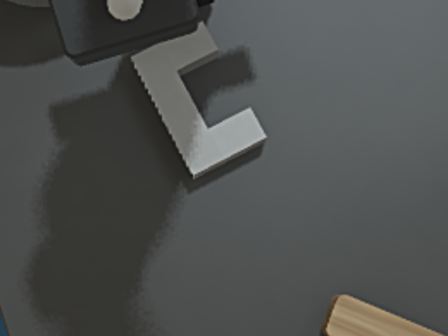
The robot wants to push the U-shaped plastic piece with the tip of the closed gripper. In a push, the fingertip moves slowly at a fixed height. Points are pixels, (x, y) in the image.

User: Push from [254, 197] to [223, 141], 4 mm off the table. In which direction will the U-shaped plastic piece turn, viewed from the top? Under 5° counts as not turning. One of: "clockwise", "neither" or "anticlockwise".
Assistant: neither
